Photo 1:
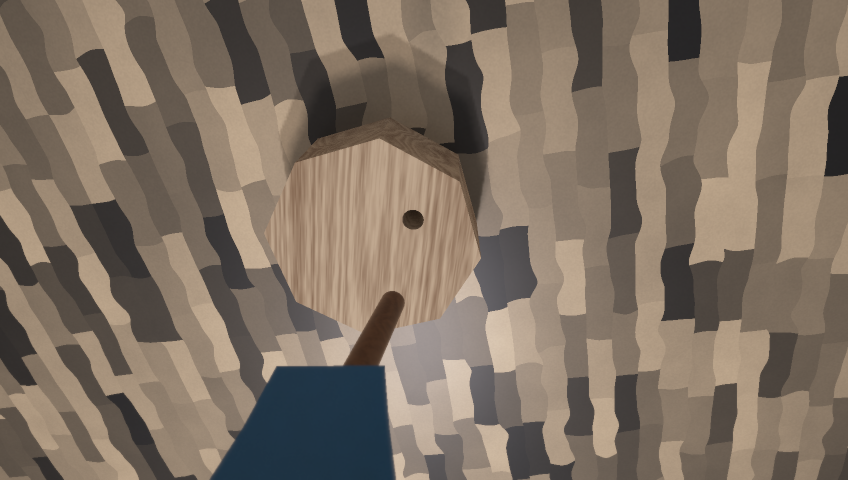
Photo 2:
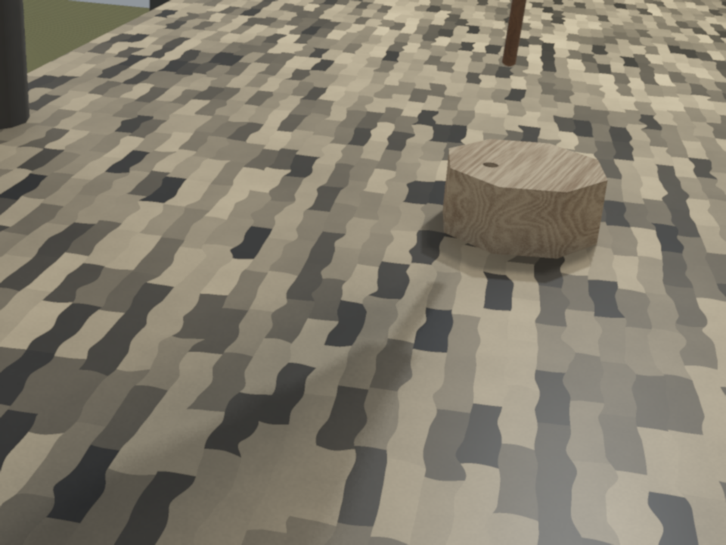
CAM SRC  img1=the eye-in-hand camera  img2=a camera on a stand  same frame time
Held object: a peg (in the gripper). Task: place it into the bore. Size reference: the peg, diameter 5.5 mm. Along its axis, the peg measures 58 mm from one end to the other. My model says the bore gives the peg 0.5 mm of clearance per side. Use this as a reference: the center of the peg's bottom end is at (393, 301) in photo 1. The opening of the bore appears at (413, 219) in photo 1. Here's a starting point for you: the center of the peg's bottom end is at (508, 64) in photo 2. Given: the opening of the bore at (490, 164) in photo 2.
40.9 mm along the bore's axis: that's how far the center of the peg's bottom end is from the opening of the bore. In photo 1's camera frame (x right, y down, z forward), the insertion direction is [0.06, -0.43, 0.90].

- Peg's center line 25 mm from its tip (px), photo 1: (368, 351)
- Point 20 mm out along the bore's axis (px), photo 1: (407, 249)
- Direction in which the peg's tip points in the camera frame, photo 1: [0.14, -0.25, 0.96]
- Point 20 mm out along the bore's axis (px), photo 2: (496, 117)
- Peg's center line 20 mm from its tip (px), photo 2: (516, 15)
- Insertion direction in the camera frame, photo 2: [-0.06, 0.91, 0.41]
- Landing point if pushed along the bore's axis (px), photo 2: (496, 163)
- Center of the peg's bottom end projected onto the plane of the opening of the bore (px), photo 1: (407, 227)
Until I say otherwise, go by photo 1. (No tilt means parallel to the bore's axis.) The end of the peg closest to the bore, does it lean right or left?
It leans right.
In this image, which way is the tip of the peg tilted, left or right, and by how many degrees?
Right, 6.4 degrees
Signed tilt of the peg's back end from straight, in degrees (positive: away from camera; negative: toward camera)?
-10.2°
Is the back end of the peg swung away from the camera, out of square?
No
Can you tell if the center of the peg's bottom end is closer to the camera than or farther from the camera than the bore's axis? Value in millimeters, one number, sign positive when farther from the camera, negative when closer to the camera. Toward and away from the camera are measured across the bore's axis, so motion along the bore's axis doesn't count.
2.9
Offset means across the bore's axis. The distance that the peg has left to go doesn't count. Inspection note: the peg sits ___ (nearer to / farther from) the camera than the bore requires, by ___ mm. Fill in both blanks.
Farther from, 2.9 mm
